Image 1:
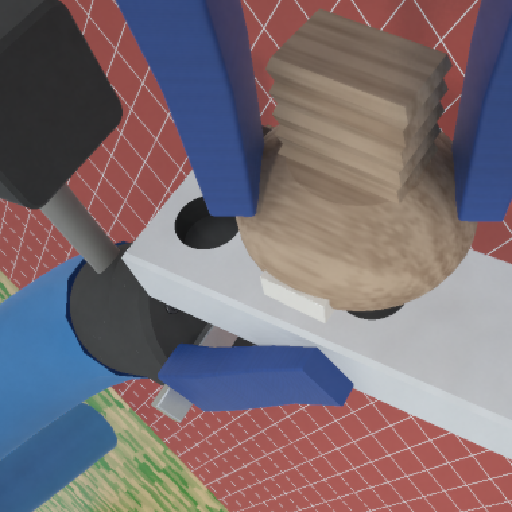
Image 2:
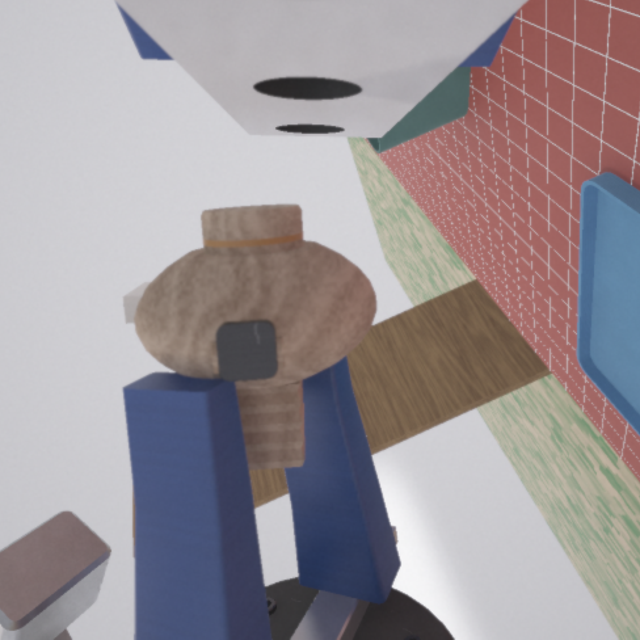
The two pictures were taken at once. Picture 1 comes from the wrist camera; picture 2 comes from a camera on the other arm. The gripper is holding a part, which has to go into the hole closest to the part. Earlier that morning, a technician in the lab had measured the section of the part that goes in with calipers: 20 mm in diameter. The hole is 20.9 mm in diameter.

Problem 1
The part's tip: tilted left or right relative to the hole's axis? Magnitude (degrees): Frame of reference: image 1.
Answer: Left, 4°

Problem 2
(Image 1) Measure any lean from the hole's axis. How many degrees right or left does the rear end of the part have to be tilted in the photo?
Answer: 4° left.

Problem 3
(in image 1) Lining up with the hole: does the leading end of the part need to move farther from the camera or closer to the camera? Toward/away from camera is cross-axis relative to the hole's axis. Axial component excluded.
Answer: Farther

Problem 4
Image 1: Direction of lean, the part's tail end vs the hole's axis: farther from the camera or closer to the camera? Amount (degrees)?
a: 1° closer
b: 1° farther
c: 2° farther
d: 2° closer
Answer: c

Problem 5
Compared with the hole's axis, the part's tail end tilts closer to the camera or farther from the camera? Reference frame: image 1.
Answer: Farther

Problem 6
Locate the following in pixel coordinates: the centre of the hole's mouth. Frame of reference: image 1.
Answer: (372, 287)

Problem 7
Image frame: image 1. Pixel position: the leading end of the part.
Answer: (356, 269)

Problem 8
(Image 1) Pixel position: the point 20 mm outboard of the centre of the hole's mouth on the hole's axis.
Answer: (369, 240)

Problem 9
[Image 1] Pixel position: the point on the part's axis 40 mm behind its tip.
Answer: (359, 111)

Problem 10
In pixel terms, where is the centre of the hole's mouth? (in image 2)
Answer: (307, 89)

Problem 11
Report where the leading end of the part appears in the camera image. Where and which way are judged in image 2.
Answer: (251, 207)

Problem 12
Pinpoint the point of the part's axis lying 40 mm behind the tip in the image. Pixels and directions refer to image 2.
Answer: (265, 398)

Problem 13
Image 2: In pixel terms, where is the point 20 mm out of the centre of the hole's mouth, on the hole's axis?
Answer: (306, 194)

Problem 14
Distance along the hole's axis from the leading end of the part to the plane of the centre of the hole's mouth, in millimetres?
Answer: 23 mm

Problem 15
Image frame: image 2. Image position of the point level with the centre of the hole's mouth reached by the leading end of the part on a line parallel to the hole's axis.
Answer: (252, 90)

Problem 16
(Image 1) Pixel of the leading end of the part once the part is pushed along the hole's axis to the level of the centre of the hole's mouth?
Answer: (361, 320)

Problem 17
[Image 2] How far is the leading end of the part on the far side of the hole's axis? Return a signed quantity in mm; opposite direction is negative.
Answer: 3
